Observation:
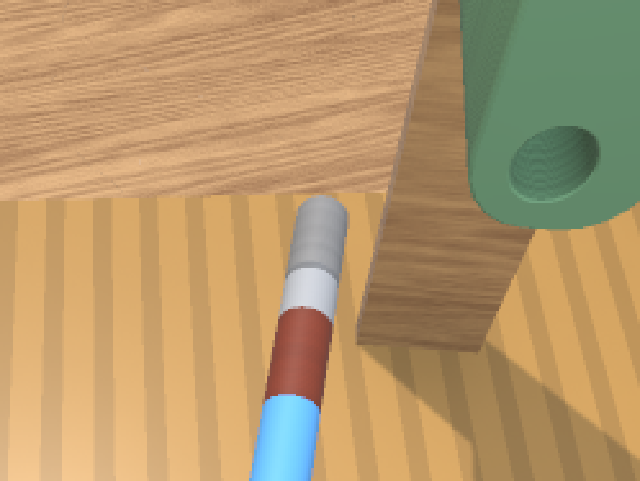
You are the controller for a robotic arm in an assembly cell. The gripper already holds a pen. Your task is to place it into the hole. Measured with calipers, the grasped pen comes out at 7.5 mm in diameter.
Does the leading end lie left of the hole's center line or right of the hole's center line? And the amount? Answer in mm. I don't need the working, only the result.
left, 33.2 mm

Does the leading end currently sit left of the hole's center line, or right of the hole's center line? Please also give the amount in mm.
left, 33.2 mm

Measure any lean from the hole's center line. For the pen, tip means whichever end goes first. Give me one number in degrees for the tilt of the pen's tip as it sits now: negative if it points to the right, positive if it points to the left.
-5°

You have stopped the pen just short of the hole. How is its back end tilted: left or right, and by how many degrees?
Left, 5°

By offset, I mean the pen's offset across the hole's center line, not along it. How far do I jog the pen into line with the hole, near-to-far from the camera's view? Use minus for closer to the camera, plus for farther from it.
+12.7 mm

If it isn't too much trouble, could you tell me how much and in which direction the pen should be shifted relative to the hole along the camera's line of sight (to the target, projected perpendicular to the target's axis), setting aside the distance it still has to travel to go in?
12.7 mm away from the camera

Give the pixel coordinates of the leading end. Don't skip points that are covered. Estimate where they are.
(323, 213)

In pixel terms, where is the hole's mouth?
(553, 166)

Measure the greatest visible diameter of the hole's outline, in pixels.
94 px

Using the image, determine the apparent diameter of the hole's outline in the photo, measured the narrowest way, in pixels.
66 px

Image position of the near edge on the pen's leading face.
(320, 196)

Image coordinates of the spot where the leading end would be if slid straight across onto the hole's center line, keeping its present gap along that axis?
(561, 247)

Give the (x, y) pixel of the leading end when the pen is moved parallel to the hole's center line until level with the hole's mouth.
(326, 131)

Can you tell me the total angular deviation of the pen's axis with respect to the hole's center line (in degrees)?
5 degrees
